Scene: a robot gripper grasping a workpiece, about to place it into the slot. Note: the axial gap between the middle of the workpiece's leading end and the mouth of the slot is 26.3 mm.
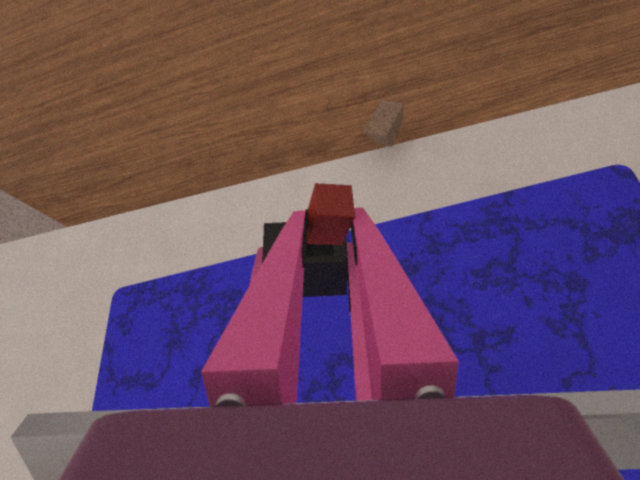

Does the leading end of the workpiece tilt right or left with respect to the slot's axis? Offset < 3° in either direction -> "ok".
left
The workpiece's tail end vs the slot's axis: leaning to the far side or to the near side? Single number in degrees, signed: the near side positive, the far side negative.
+2
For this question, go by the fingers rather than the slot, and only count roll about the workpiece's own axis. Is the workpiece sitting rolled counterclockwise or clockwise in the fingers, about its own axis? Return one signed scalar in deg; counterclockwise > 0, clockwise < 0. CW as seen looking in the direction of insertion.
+2
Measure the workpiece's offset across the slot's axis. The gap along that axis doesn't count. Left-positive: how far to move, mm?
3.3 mm
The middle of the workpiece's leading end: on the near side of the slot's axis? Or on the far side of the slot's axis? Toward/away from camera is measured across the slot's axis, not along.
near side
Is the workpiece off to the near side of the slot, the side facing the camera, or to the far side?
near
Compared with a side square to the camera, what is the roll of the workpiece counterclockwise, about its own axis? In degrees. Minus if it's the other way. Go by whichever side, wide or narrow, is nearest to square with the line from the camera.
+21
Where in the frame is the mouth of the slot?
(317, 241)
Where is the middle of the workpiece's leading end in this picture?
(323, 229)
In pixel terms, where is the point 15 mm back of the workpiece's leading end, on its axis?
(330, 211)
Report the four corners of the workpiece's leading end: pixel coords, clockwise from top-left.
(306, 214), (338, 215), (341, 245), (307, 244)
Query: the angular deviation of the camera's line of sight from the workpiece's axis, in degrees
31°
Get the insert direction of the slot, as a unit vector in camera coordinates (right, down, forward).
[0.05, 0.49, 0.87]
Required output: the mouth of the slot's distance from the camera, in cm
20.6 cm
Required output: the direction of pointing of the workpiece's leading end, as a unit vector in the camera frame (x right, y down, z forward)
[-0.18, 0.48, 0.86]
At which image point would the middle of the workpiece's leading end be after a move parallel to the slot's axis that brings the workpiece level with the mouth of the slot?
(326, 256)
